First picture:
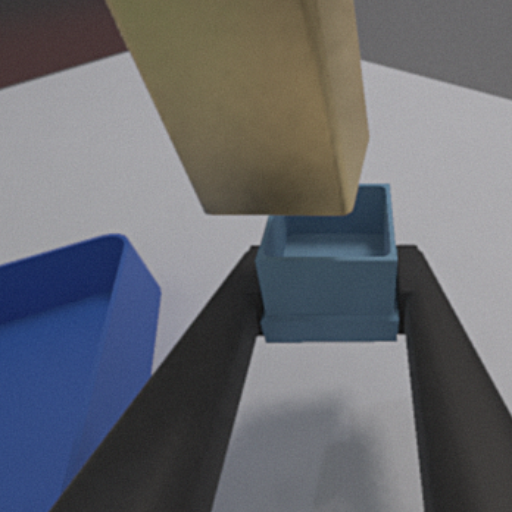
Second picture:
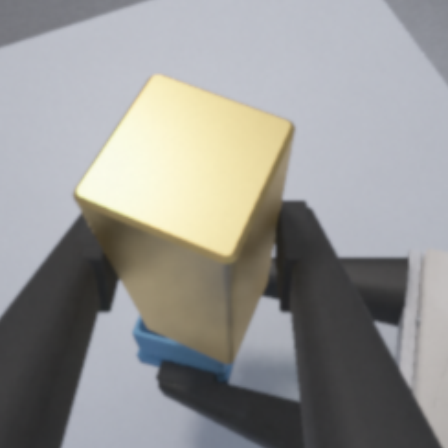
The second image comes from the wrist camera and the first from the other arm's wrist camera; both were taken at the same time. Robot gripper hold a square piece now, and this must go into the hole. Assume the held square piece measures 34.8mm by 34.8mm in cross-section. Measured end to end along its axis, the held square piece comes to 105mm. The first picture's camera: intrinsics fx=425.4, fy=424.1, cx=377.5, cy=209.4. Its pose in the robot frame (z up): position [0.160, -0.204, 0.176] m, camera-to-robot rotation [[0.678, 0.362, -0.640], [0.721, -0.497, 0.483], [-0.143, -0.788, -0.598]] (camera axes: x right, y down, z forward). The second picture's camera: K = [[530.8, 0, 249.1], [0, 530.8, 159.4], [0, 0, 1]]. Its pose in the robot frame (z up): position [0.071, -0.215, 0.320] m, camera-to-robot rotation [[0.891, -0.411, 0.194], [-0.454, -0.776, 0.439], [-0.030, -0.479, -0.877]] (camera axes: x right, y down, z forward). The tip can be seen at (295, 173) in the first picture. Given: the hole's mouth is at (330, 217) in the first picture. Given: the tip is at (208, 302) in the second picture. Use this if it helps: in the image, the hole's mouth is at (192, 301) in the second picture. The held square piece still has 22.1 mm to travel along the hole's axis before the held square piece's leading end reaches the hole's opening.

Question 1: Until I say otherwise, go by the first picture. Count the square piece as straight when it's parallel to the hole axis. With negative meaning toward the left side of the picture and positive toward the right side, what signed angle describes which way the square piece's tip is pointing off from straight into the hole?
+7.0°

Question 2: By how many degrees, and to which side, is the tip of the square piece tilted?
7.0° to the right

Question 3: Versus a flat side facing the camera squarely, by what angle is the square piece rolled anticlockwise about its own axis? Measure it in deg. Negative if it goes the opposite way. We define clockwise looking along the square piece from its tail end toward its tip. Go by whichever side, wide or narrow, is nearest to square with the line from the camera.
-23.0

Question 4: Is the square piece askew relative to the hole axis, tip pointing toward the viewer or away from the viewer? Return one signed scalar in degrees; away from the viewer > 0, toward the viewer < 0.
2.0

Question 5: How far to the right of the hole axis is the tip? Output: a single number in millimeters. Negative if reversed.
-8.8

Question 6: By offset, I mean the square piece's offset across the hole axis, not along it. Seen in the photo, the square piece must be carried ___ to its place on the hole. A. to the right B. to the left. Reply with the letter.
A

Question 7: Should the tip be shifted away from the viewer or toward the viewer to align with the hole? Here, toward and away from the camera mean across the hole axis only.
away

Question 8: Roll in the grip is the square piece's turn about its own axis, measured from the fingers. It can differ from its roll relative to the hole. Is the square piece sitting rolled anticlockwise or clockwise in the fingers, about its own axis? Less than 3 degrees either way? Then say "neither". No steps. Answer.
clockwise

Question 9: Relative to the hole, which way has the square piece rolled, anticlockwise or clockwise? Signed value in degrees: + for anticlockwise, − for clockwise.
-8.0

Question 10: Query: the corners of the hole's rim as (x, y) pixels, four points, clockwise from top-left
(281, 185), (385, 185), (391, 256), (261, 256)

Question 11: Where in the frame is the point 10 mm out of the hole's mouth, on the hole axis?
(329, 190)

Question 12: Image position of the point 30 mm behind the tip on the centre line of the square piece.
(263, 56)

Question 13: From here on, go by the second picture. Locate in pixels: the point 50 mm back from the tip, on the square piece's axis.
(201, 254)

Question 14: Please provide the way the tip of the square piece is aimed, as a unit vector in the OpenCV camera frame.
[-0.03, 0.51, 0.86]

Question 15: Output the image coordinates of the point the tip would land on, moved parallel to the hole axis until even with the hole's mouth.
(211, 324)

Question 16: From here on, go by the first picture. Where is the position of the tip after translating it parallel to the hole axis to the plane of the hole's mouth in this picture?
(302, 239)
